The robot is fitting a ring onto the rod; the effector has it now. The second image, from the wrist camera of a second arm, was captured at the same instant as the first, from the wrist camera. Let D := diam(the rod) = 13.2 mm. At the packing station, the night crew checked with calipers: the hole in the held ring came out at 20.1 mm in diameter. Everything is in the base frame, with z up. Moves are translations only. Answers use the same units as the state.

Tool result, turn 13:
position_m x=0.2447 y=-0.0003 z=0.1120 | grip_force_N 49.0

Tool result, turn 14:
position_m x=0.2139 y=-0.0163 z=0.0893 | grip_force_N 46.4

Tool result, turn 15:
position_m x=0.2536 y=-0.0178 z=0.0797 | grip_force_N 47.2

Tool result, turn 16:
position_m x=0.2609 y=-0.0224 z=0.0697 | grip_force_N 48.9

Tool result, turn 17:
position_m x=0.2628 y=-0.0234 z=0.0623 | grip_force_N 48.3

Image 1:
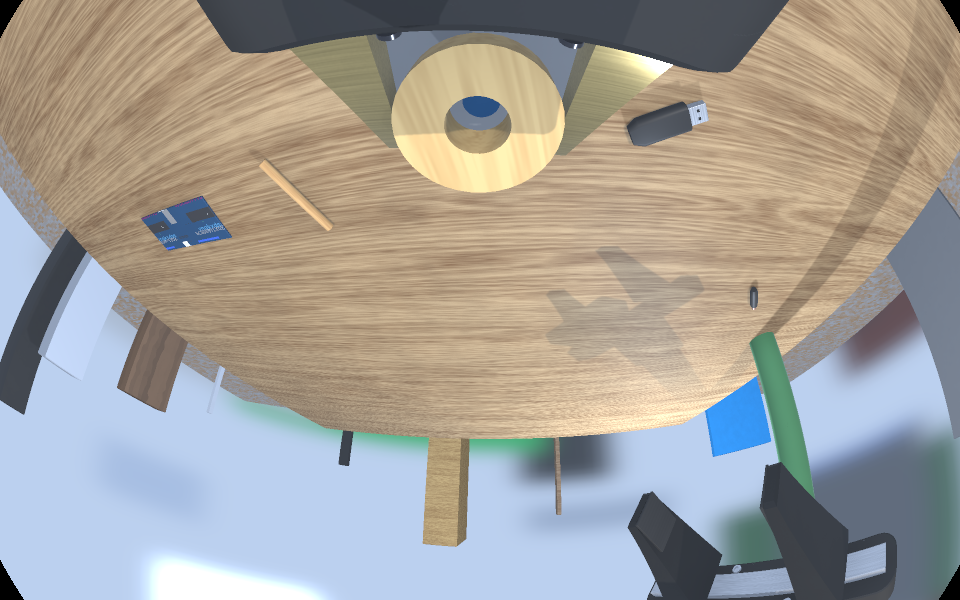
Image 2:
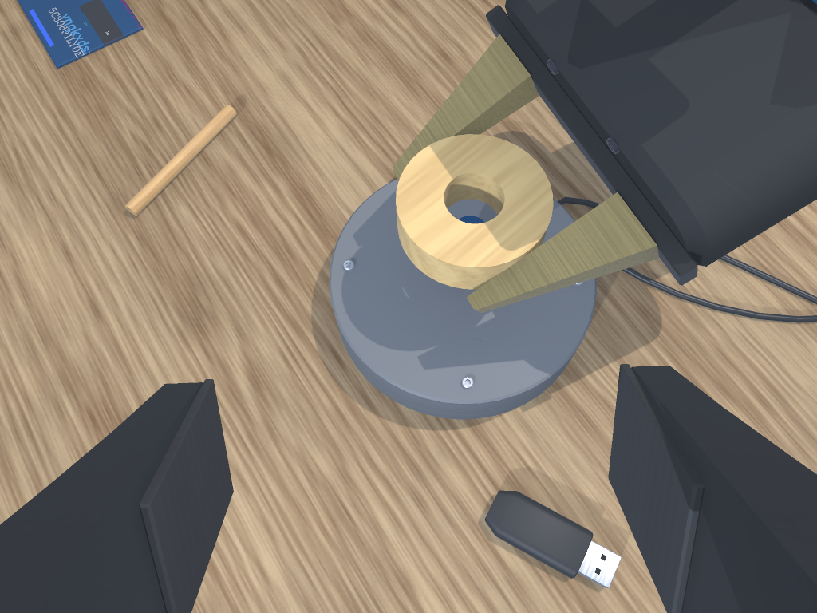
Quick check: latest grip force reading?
48.3 N

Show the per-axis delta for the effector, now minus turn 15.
x=0.0092 y=-0.0056 z=-0.0174
